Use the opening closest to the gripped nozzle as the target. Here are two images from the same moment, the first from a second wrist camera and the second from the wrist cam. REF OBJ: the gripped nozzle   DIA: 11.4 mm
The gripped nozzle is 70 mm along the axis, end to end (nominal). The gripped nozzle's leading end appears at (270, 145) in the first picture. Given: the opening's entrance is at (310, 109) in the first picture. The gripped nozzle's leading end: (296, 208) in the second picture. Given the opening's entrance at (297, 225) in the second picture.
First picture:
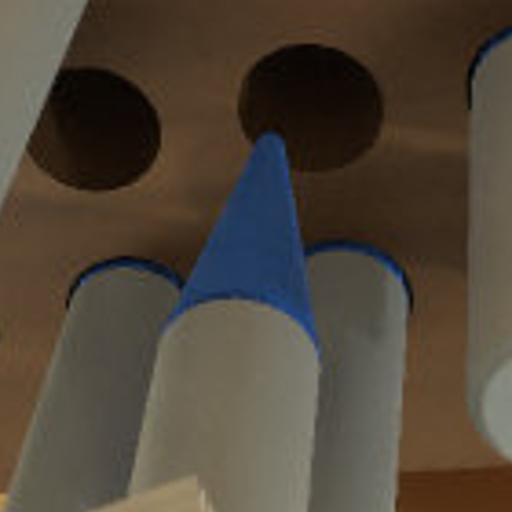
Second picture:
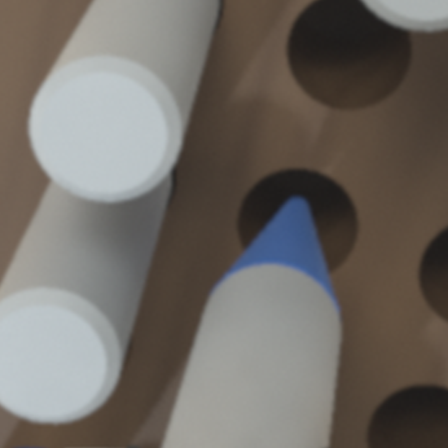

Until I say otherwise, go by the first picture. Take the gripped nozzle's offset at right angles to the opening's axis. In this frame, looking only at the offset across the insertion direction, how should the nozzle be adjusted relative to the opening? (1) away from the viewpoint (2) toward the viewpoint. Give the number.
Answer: 2

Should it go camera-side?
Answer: Yes.

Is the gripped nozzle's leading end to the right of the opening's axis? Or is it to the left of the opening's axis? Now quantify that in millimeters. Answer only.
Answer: Left, 2.8 mm

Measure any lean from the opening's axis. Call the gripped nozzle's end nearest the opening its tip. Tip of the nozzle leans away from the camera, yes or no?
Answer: No

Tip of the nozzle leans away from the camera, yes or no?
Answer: No

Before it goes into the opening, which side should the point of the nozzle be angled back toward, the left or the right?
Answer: It should be angled back toward the right.

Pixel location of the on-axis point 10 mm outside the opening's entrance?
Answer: (300, 169)

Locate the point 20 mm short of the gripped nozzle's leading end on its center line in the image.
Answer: (248, 290)

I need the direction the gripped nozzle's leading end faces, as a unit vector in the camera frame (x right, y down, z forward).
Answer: [0.11, -0.53, 0.84]

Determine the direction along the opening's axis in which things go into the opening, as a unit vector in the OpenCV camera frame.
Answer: [0.13, -0.48, 0.87]

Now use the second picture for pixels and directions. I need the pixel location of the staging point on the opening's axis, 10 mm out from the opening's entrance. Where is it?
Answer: (295, 262)

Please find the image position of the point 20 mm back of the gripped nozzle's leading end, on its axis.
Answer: (280, 288)

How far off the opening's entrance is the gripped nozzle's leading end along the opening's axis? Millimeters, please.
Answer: 4.0 mm

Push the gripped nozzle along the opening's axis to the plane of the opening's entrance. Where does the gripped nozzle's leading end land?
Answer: (297, 194)

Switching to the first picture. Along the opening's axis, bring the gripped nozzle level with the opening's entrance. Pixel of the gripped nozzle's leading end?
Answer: (274, 121)
